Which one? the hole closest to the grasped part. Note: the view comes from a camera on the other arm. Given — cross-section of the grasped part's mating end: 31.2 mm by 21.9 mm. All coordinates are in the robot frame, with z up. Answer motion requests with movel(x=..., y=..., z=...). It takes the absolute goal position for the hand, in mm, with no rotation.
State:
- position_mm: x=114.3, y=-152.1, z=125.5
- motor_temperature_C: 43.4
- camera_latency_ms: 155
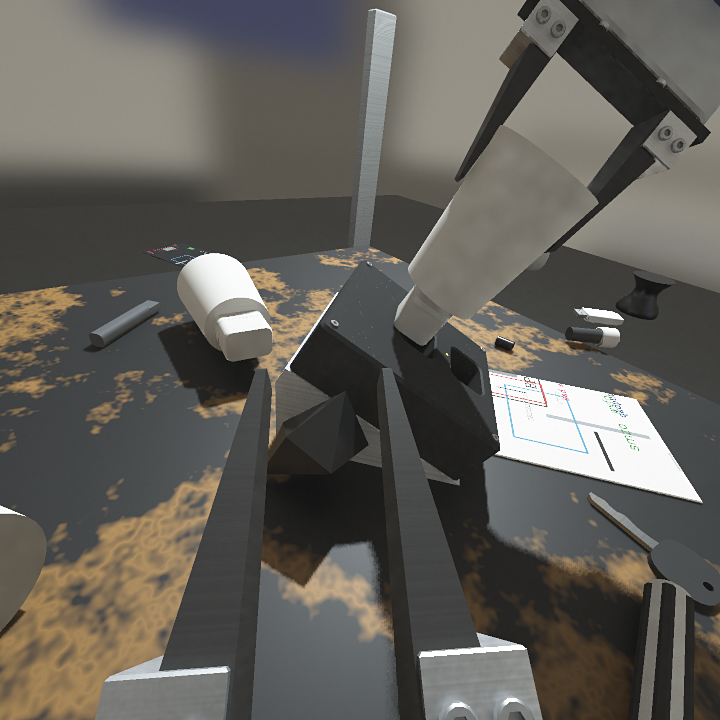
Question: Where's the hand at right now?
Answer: x=114.3, y=-152.1, z=125.5
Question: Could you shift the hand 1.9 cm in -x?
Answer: movel(x=95.3, y=-152.1, z=125.5)
